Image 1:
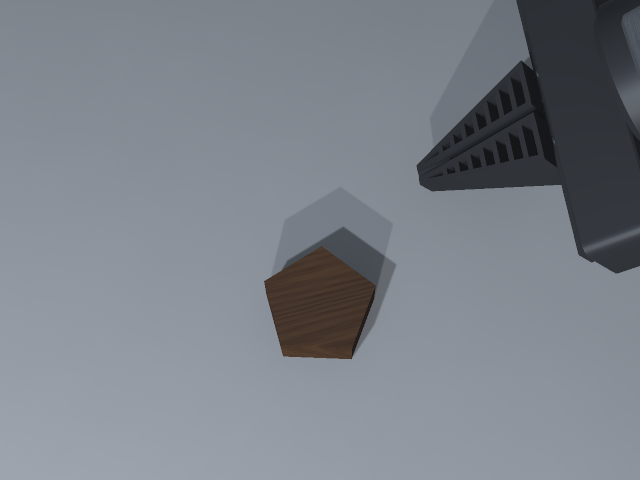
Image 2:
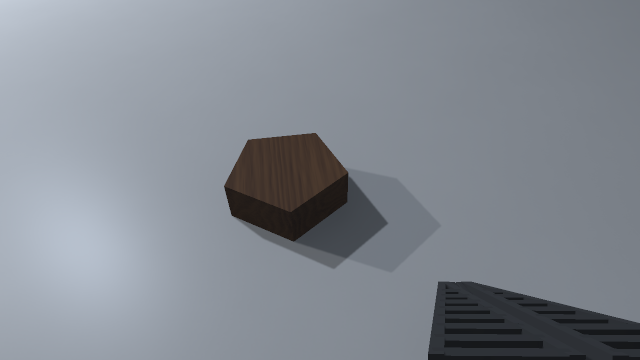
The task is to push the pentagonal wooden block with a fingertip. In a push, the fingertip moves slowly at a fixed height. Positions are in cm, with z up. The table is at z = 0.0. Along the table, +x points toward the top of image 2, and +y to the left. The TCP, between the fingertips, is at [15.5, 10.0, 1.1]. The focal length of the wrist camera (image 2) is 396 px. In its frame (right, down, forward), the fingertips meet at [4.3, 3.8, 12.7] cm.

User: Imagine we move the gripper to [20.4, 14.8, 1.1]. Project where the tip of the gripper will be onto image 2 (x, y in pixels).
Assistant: [308, 194]

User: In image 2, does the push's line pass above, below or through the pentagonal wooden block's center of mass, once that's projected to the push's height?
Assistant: Through it

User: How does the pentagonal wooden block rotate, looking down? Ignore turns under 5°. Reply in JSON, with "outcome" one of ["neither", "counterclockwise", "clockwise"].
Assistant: {"outcome": "neither"}

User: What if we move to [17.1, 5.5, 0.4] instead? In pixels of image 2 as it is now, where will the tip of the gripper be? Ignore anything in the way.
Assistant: [566, 266]

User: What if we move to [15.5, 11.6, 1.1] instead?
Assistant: [404, 298]

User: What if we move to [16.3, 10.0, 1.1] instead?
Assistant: [449, 277]

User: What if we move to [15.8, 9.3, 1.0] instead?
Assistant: [474, 291]
